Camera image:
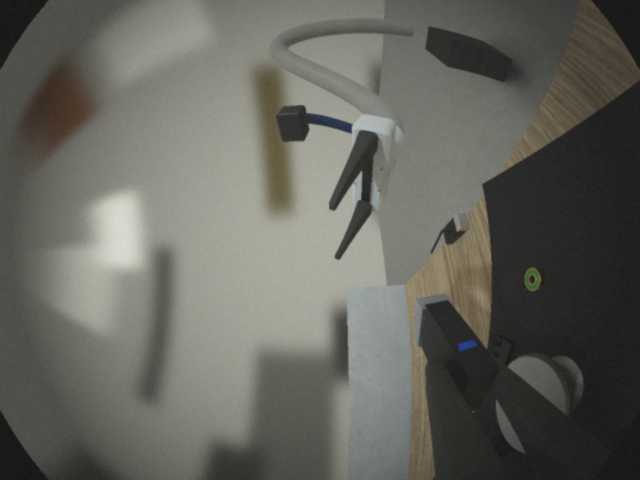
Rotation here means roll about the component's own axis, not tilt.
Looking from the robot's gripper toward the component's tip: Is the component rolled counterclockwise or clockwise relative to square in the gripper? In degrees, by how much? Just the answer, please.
8° counterclockwise
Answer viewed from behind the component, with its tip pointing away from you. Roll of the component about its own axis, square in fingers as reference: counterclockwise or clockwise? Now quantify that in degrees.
8° counterclockwise
